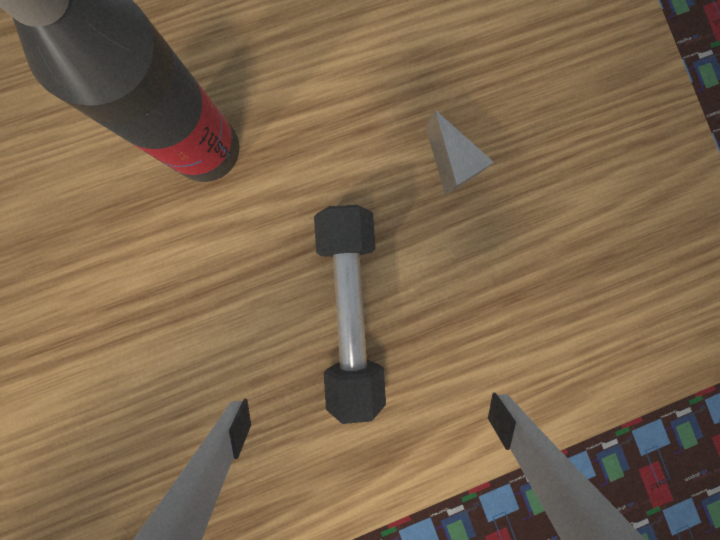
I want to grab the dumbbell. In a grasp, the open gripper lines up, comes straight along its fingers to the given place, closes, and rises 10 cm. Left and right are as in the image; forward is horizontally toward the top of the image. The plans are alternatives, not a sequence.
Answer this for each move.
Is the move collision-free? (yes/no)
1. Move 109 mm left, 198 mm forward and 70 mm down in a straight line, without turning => no
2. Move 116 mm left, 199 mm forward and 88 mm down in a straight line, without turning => no
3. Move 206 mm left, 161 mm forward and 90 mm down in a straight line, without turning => no
